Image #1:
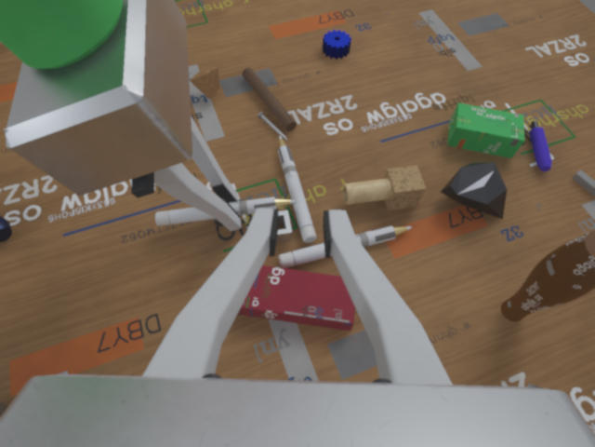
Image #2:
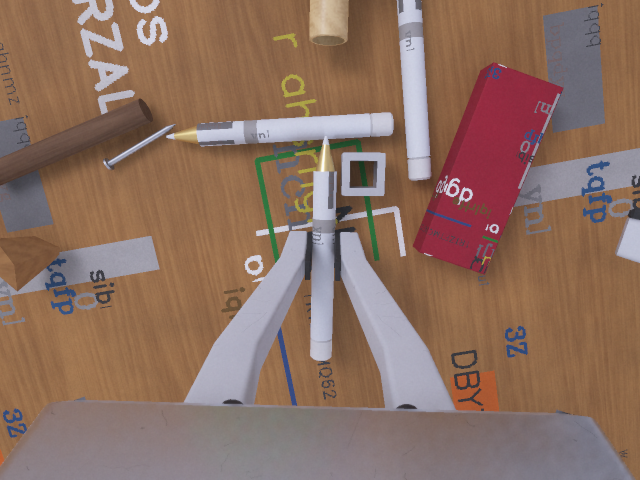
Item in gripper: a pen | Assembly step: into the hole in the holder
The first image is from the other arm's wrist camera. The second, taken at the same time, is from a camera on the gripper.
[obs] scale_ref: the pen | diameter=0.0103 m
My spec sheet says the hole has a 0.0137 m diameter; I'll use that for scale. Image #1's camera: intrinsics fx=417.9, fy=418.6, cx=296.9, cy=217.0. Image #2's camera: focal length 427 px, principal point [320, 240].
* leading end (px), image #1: [295, 201]
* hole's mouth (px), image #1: [345, 194]
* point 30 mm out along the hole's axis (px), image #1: [307, 199]
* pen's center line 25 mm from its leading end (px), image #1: [262, 205]
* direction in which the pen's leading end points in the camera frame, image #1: [0.99, -0.13, 0.10]
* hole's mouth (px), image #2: [328, 40]
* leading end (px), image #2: [326, 135]
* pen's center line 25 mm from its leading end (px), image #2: [324, 193]
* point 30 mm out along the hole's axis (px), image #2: [326, 114]
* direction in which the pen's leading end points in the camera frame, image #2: [0.02, -0.98, -0.17]
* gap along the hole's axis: 39.1 mm
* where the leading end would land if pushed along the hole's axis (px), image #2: [328, 41]
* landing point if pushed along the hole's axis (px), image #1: [345, 194]
